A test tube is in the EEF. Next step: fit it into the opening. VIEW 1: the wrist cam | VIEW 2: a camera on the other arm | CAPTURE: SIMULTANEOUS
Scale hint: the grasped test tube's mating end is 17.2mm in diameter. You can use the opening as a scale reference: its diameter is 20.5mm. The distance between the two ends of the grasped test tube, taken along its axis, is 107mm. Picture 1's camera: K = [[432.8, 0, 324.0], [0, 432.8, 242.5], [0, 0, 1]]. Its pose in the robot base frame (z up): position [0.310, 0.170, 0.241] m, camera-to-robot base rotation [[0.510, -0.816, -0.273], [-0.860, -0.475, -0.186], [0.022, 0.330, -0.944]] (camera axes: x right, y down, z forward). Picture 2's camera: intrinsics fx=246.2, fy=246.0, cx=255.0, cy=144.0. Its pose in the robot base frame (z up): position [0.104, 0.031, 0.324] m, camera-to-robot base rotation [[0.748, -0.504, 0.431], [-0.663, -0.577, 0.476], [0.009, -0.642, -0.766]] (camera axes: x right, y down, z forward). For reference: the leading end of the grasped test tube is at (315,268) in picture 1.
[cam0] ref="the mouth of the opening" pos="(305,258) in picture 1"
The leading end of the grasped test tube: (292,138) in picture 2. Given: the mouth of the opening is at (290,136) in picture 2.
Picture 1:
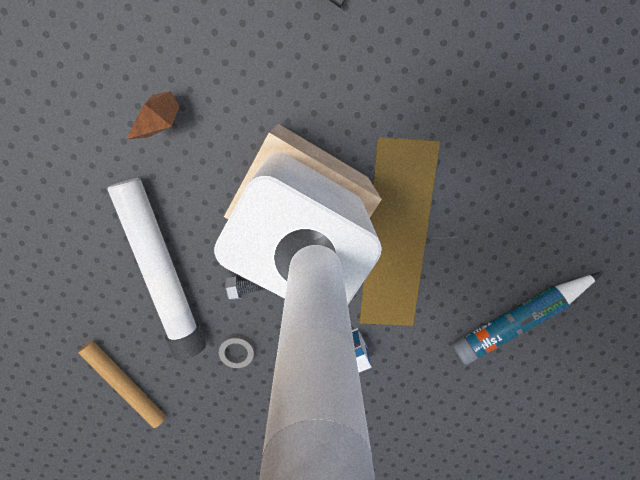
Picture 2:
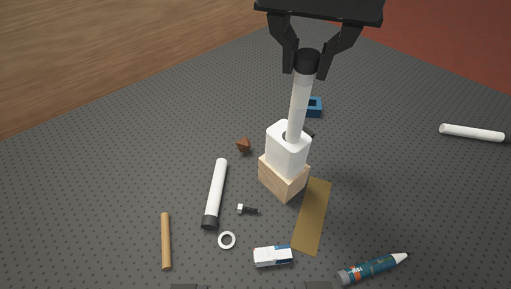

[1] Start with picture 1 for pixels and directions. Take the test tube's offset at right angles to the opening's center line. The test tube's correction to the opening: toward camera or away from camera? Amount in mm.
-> Toward camera, 3.3 mm.
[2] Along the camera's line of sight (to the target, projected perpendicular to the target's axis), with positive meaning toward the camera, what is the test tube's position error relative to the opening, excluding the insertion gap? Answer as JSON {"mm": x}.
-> {"mm": -3.3}
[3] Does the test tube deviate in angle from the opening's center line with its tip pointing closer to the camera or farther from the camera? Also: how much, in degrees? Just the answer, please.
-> 0°
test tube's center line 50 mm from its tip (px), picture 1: (316,356)
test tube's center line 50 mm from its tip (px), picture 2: (298,106)
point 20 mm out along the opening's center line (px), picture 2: (292,124)
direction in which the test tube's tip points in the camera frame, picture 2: [-0.01, 0.64, 0.77]
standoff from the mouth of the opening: 0.1 mm
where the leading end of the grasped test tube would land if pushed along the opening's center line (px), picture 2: (292,139)
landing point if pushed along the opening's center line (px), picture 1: (315,268)
